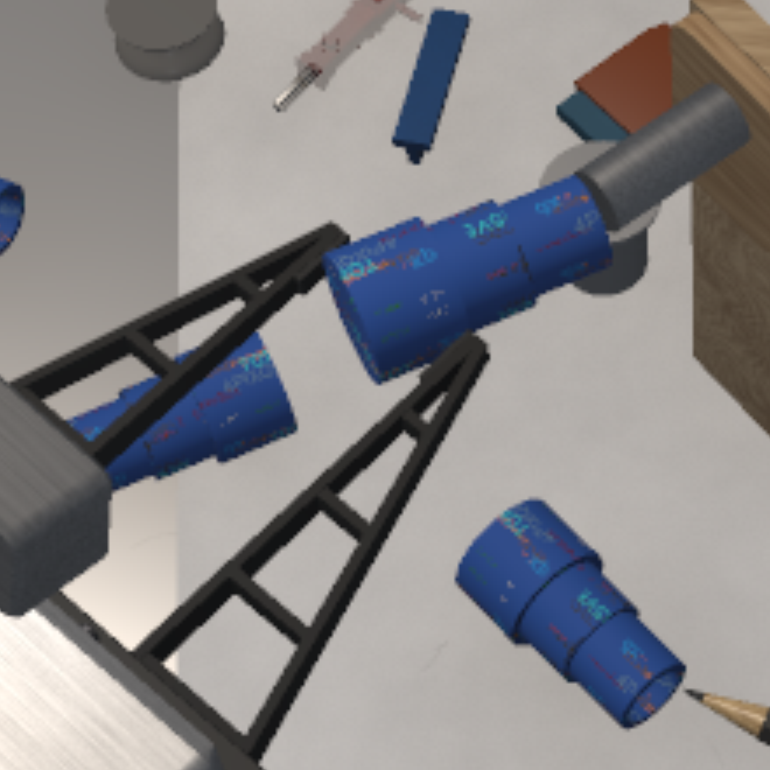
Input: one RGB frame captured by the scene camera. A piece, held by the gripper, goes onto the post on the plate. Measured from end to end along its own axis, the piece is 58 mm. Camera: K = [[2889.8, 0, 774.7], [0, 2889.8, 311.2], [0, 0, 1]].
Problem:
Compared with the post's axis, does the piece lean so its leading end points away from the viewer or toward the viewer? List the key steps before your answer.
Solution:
If it were straight, the piece would be seen about 71° from end-on
It's seen about 77° from end-on
Its rear end leans 77 - 71 = 6° away from the viewer, so its leading end points toward the viewer
=> toward
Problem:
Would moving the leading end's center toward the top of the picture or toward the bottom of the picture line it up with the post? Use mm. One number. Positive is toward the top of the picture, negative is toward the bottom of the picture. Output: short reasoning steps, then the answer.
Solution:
Leading end at [591, 220], post at [595, 201]
Gap along the axis ≈ 3.4 mm
Pushed straight on, it lands at [603, 212]
Its miss has a component of 13.2 px toward the bottom of the picture
Scale that way ≈ 4.49 px/mm
Offset = 13.2 / 4.49 = 2.9 mm
=> +2.9
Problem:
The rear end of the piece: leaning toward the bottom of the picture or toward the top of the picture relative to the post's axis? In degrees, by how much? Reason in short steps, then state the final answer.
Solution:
Leading end at [591, 220]
50 mm back along its center line: [384, 305]
If it were straight, that would be at [410, 343]
The difference has a component of 45.4 px toward the top of the picture
At about 4.61 px/mm, that's 45.4 / 4.61 = 9.8 mm
Its rear end leans asin(9.8 / 50) = 11° that way, so its leading end points toward the bottom of the picture
=> up, 11 degrees
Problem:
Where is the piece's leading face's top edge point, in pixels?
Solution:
[572, 175]
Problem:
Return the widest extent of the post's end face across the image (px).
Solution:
73 px
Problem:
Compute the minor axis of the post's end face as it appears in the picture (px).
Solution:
24 px
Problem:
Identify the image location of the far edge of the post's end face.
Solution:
[586, 208]
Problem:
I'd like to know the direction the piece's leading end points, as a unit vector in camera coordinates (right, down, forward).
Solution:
[0.89, -0.38, 0.26]
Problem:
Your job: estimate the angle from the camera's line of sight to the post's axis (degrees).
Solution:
71 degrees
